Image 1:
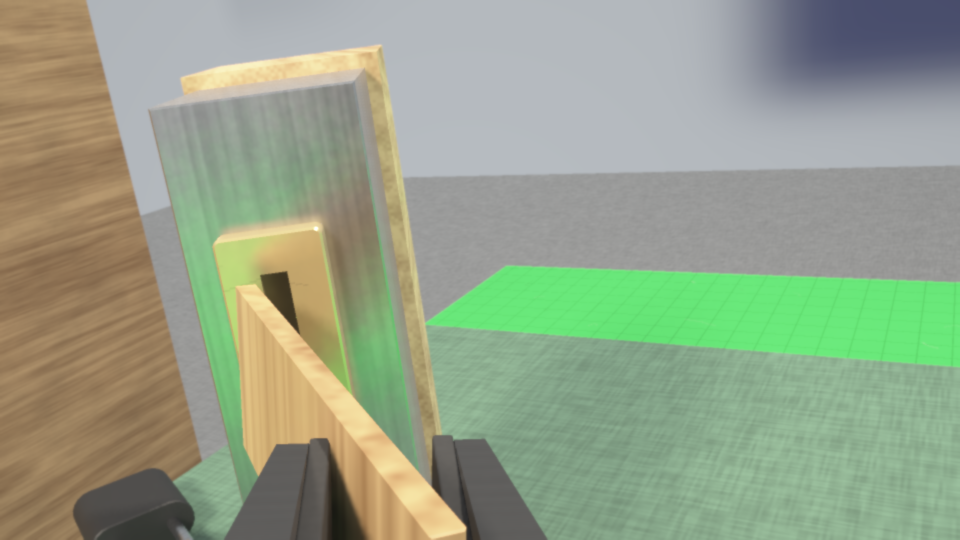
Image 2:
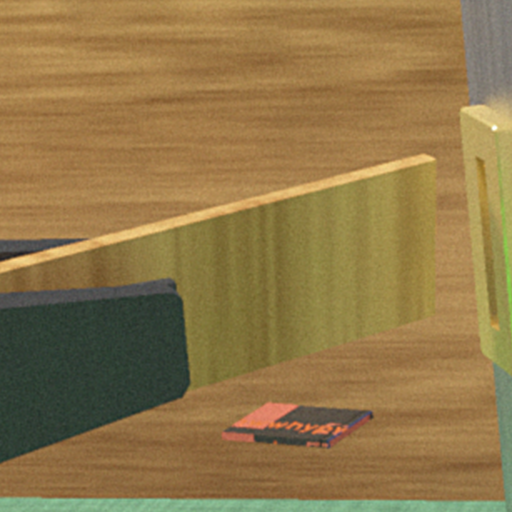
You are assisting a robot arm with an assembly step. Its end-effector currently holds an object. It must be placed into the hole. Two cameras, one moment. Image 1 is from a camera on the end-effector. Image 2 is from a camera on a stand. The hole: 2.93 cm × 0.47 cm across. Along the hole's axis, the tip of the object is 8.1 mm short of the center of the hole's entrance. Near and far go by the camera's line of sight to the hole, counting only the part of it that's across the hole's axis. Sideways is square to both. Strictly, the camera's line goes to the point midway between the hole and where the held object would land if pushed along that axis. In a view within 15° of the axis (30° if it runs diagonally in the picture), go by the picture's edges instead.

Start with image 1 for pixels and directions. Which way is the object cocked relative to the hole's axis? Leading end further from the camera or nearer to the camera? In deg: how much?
11 degrees further
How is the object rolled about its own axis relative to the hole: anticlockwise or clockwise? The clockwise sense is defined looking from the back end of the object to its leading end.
clockwise
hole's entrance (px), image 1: (289, 351)
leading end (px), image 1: (249, 366)
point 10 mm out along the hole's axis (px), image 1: (281, 374)
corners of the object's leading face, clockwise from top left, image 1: (235, 286), (255, 284), (262, 441), (243, 444)
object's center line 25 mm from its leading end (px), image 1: (283, 422)
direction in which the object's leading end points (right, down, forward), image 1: [-0.42, -0.22, 0.88]
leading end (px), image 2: (430, 235)
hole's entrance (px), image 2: (487, 244)
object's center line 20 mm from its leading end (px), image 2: (334, 262)
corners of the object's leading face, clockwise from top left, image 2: (424, 153), (437, 159), (435, 315), (423, 309)
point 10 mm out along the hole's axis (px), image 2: (430, 253)
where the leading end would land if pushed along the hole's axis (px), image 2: (476, 228)
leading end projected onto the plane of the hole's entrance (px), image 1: (257, 348)
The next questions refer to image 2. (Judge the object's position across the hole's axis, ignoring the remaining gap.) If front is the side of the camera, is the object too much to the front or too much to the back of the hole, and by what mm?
Too much to the back, 4.8 mm.
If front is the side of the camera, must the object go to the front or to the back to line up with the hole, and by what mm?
To the front, 4.8 mm.
